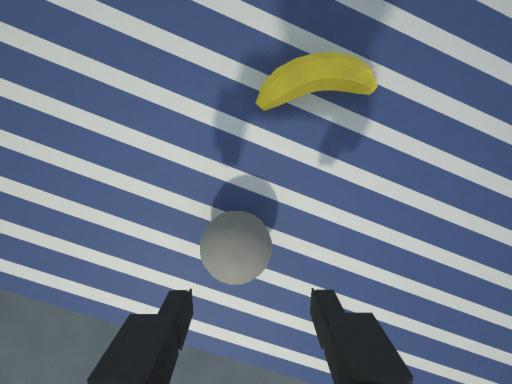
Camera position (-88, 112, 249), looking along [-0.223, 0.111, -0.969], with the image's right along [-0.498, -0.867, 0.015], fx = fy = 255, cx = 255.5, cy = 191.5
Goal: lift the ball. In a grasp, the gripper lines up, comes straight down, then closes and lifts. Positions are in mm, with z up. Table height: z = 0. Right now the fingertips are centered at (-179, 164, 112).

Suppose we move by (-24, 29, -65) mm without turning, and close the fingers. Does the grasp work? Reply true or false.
false
